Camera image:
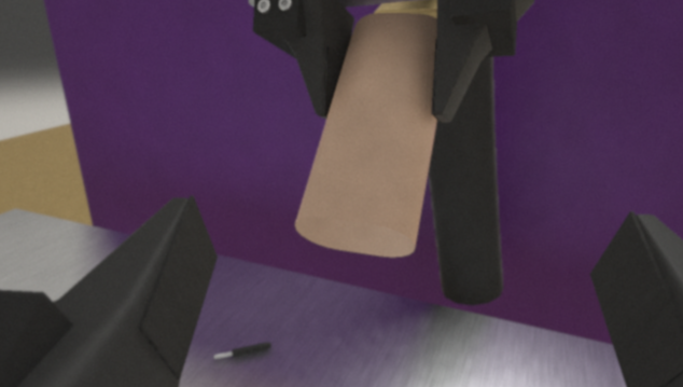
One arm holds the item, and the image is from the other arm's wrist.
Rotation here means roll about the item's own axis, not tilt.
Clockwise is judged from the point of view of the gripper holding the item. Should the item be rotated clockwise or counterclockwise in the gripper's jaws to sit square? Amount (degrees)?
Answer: clockwise, 7°
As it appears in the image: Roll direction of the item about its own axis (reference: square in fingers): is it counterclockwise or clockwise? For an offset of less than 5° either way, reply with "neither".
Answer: clockwise
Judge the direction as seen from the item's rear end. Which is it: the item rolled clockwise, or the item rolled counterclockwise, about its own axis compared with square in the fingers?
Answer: counterclockwise
